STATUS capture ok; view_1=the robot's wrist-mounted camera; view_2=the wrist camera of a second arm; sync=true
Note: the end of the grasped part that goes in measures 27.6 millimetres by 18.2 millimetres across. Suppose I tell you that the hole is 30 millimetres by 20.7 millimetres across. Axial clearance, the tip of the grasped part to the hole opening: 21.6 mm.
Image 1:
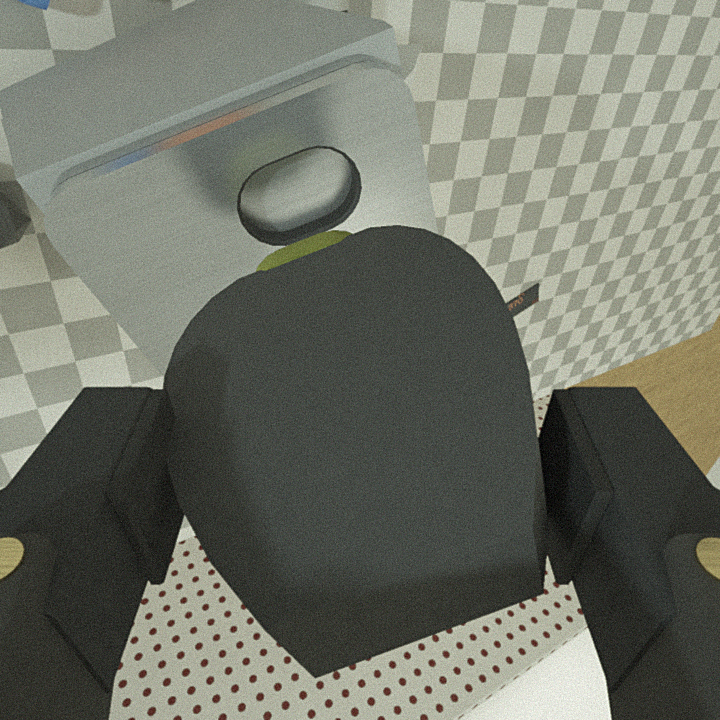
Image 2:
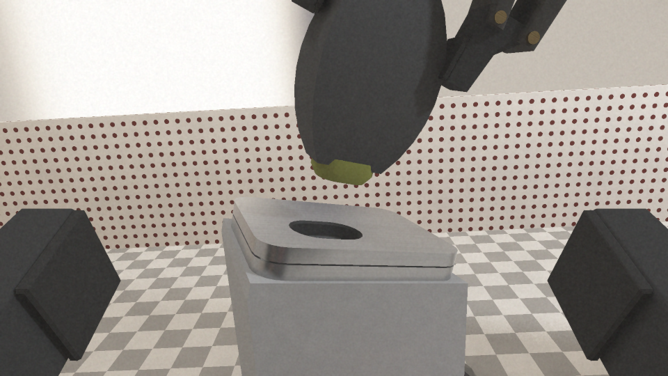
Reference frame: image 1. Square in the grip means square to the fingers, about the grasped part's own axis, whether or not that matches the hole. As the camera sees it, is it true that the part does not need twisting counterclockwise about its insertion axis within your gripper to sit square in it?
Yes
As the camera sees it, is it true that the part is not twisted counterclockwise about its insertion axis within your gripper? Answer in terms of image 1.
No
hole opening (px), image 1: (300, 198)
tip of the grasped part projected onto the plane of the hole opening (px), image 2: (330, 226)
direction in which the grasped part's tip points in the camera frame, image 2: [-0.26, 0.93, 0.26]
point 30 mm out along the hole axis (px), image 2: (339, 159)
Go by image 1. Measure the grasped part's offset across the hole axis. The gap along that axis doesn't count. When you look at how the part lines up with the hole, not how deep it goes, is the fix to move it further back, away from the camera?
No
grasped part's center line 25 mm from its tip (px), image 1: (329, 329)
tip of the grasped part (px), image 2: (339, 177)
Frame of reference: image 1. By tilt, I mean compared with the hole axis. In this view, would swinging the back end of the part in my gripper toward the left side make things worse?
Yes
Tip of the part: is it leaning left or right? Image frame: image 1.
Right.
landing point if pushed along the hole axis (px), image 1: (293, 222)
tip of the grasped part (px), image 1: (311, 268)
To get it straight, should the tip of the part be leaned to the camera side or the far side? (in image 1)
Lean it 7° to the camera side.
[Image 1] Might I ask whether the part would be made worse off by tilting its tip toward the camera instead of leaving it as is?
No
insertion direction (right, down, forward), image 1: [-0.28, -0.66, 0.70]
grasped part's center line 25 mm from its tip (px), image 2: (355, 120)
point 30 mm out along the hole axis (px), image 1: (329, 262)
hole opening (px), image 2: (326, 229)
